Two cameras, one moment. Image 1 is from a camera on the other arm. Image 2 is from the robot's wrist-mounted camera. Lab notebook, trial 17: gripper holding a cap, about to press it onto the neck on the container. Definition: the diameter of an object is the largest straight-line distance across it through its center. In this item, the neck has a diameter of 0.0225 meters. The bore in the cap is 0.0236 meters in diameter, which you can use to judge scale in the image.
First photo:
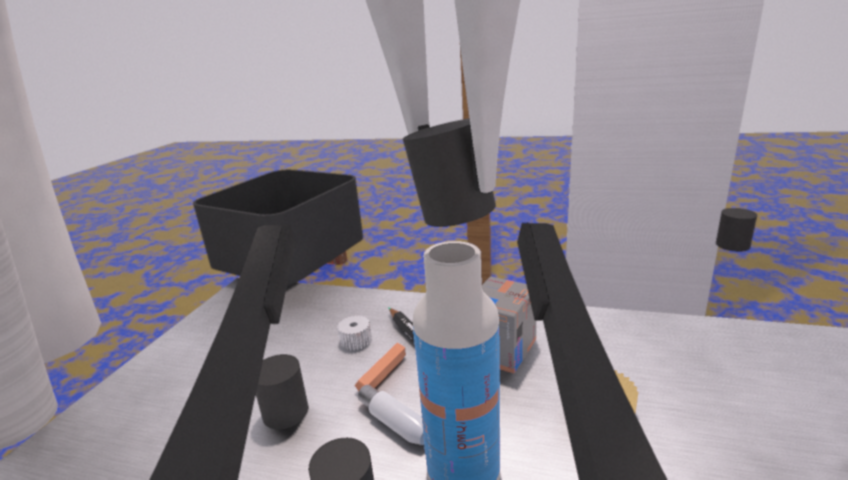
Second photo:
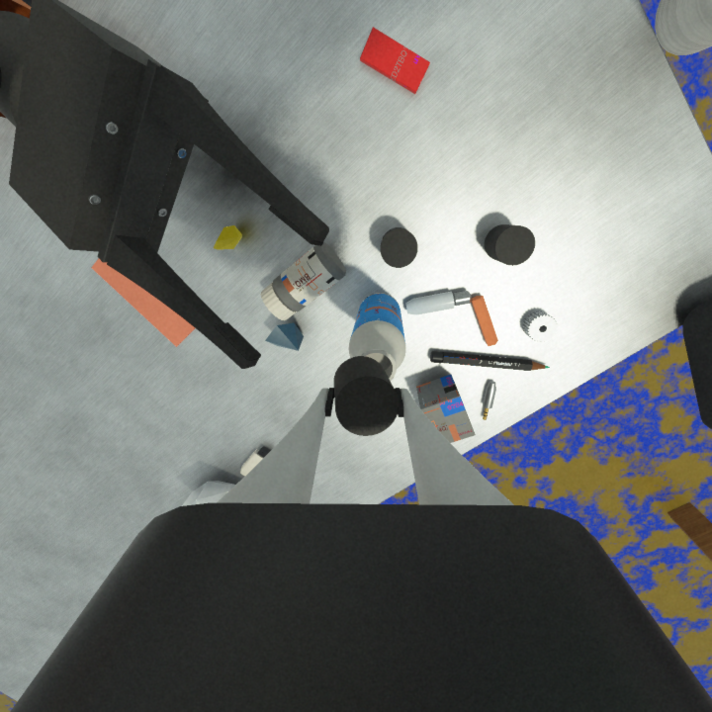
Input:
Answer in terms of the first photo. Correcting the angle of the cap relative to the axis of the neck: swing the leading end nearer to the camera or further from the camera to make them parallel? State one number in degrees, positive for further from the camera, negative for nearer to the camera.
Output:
4
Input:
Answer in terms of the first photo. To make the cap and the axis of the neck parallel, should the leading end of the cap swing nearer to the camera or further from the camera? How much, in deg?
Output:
further, 4°
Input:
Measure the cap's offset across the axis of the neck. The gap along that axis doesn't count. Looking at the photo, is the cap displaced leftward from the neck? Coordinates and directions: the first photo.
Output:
No
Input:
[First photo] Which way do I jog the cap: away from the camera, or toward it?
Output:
away
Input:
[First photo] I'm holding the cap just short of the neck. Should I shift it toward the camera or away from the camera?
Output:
I should shift it away from the camera.
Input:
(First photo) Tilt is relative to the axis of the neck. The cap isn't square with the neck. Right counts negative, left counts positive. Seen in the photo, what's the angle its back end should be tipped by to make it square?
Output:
-10°
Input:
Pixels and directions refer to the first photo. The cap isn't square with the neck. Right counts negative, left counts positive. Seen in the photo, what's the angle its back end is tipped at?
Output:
10°
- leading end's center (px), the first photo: (460, 213)
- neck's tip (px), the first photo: (451, 252)
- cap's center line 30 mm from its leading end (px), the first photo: (440, 133)
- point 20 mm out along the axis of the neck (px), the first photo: (449, 204)
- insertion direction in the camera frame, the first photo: [0.08, 0.92, 0.39]
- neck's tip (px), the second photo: (375, 368)
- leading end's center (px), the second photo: (360, 381)
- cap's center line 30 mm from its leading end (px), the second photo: (366, 405)
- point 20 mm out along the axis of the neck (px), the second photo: (374, 384)
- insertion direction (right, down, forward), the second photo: [0.07, -0.36, 0.93]
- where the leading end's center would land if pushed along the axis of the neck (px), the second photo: (362, 366)
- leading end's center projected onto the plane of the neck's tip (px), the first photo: (462, 259)
